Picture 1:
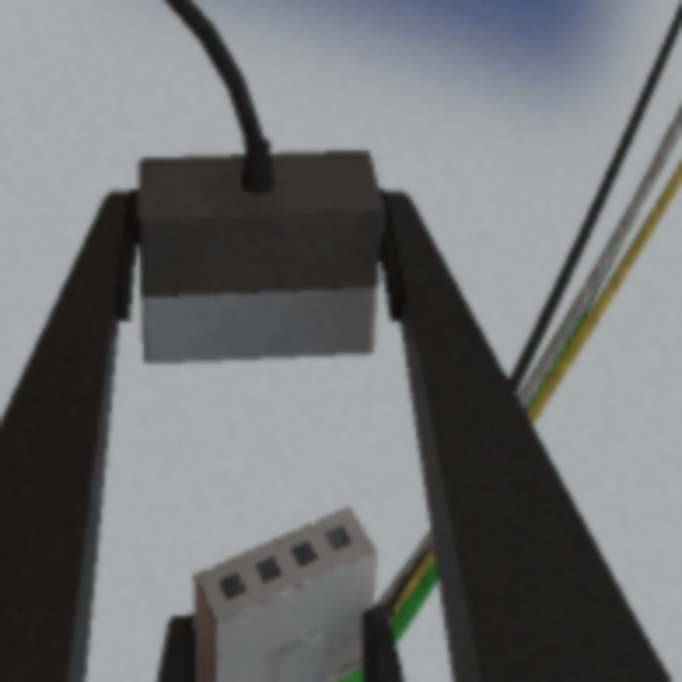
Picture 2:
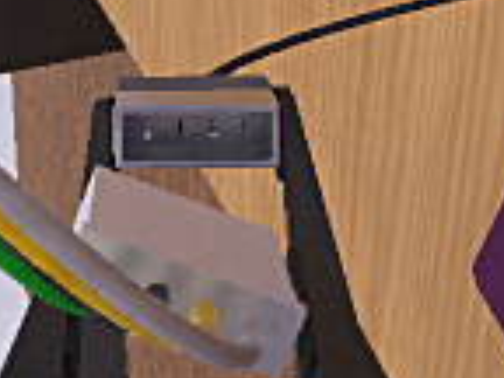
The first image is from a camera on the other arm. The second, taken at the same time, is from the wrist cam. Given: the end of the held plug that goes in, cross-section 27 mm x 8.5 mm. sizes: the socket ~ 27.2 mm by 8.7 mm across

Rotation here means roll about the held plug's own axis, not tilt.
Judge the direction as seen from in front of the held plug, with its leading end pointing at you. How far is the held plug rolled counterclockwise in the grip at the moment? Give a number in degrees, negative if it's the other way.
22
